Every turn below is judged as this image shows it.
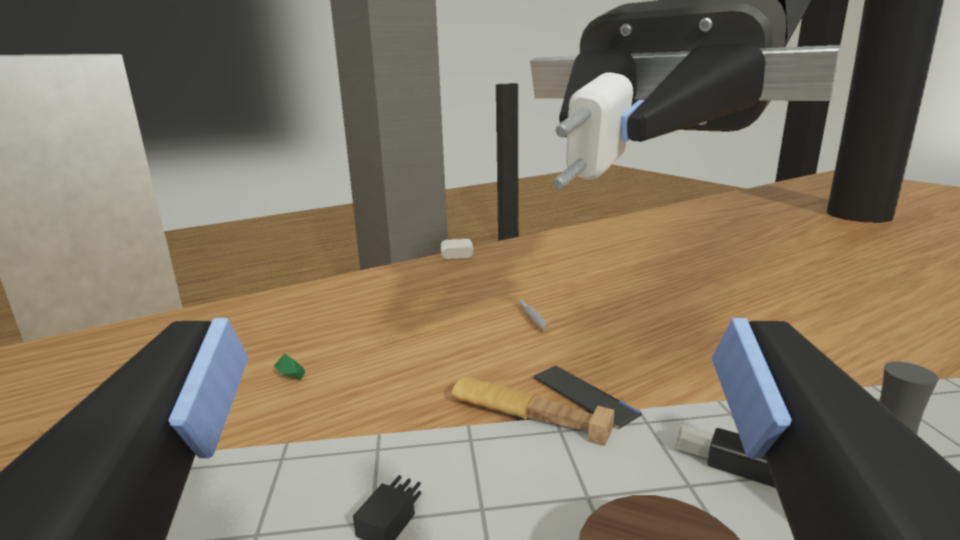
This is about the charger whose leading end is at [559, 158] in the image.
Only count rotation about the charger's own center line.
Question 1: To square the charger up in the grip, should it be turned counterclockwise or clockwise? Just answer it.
counterclockwise
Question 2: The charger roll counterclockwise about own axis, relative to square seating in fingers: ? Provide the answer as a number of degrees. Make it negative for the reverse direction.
-10
